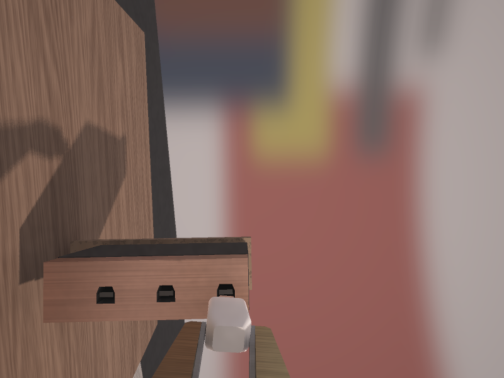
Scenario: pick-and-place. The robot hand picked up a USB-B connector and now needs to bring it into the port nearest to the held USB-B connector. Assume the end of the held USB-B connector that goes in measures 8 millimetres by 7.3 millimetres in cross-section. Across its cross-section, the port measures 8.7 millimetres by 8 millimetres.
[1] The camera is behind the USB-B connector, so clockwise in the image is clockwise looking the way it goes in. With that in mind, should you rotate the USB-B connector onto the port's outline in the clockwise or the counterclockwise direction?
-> Rotate it in the counterclockwise direction.
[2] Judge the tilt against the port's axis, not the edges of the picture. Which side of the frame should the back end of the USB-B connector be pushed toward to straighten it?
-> Left
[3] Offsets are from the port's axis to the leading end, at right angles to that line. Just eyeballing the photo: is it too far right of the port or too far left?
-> It's too far right.
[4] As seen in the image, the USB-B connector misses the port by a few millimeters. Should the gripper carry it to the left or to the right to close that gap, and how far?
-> To the left, 1 mm
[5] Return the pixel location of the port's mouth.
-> (225, 292)
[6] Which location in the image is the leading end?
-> (225, 304)
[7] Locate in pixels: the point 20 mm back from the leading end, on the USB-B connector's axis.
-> (227, 318)
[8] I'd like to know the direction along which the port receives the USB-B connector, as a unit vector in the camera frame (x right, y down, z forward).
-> [-0.03, 0.04, 1.00]
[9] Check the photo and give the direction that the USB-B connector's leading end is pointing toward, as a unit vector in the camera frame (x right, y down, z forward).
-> [-0.09, 0.05, 0.99]
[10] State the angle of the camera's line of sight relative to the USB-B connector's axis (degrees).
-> 13.7 degrees
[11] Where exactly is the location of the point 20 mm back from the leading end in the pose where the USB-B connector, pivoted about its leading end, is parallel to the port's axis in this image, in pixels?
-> (223, 318)
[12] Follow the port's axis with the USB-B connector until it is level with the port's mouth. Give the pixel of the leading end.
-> (227, 292)
